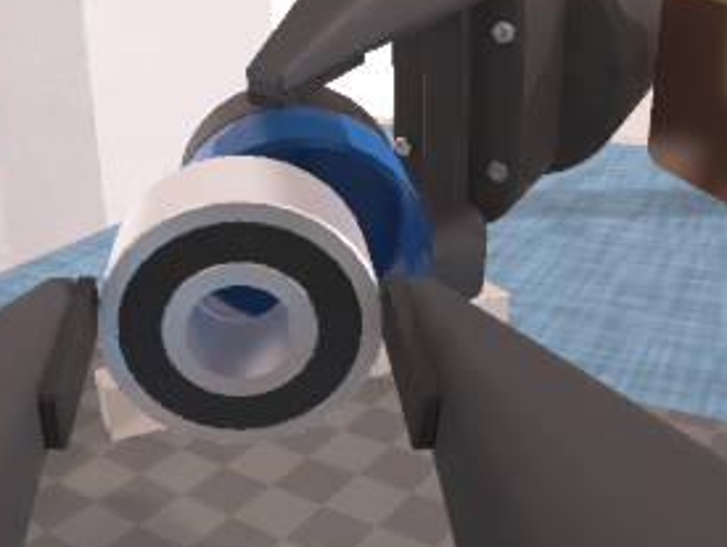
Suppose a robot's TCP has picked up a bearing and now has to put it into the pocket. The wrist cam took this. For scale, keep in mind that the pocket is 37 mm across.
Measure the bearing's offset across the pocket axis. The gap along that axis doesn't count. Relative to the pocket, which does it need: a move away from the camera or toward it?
away
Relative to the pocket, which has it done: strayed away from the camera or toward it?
toward
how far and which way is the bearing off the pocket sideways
9.0 mm left
